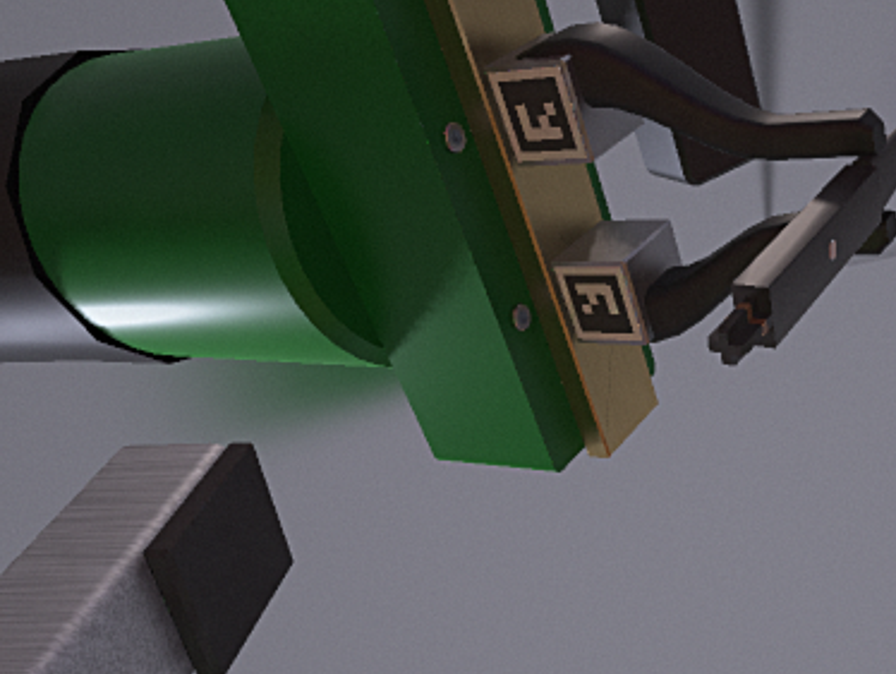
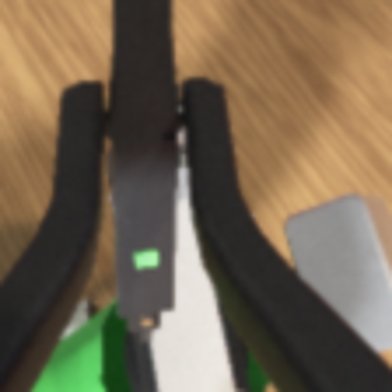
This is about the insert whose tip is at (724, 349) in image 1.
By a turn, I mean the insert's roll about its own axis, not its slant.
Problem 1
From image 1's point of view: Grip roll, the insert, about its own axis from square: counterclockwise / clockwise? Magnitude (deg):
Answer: Clockwise, 6°
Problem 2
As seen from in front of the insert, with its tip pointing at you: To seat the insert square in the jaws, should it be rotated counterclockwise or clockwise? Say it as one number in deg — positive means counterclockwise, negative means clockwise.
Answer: +6
